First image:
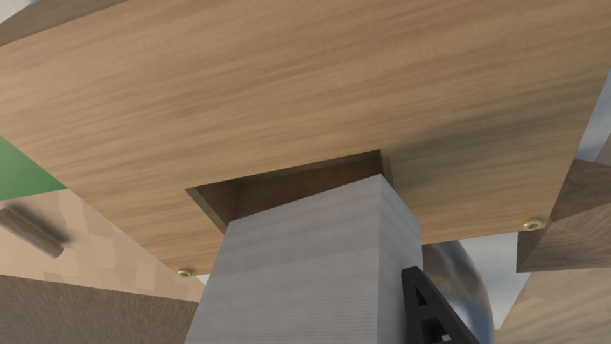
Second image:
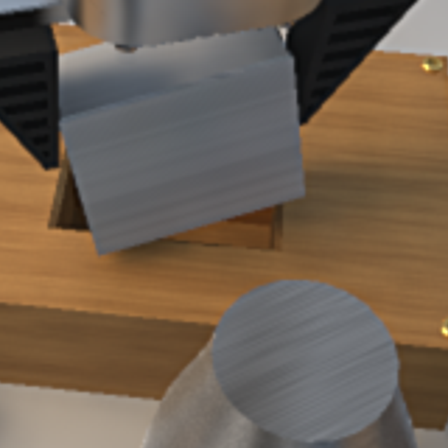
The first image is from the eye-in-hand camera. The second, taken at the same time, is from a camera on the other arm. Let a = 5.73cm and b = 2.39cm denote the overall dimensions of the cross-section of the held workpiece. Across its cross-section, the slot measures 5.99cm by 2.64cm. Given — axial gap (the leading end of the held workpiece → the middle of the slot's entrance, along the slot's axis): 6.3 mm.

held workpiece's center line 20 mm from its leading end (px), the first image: (306, 280)
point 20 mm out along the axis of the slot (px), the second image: (170, 149)

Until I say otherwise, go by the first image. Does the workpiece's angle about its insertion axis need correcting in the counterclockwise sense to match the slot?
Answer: No.
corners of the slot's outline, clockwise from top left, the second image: (70, 152), (277, 171), (274, 245), (55, 223)
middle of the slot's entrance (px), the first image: (294, 200)

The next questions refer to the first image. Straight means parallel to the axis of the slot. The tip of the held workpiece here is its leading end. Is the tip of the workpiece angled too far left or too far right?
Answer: Too far right

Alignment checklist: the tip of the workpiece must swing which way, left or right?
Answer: left
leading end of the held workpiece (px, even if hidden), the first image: (316, 220)
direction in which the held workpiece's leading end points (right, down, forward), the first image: [0.17, -0.74, 0.65]

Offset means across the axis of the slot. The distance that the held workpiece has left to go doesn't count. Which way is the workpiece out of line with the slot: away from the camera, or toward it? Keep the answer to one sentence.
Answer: It is out of line away from the camera.

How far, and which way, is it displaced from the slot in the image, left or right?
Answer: 7.2 mm right
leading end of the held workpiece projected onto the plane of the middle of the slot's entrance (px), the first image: (316, 204)
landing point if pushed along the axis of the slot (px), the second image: (190, 210)
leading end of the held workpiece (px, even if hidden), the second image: (191, 196)
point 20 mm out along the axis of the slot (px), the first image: (292, 255)
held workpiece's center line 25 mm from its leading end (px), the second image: (178, 132)
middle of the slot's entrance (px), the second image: (169, 197)

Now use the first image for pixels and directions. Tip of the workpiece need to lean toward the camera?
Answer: No

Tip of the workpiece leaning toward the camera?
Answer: Yes
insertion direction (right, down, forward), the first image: [0.01, -0.73, 0.69]
